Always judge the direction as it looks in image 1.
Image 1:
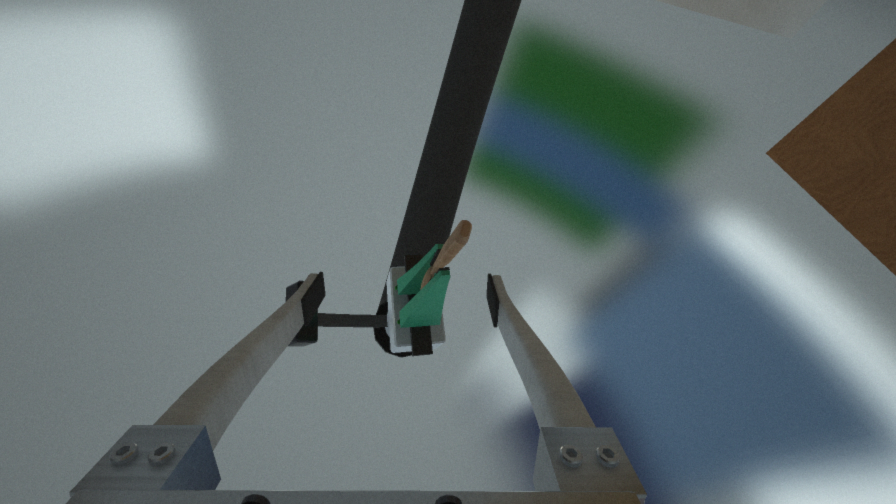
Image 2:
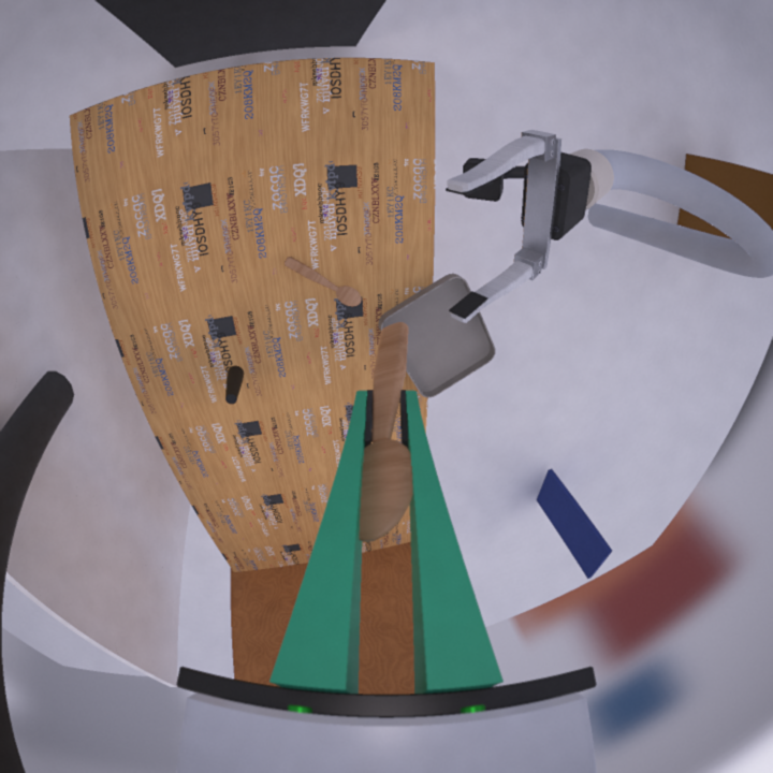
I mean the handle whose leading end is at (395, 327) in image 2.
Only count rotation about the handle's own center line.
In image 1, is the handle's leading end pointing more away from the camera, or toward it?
Toward

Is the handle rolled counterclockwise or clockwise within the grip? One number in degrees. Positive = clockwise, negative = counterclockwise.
24
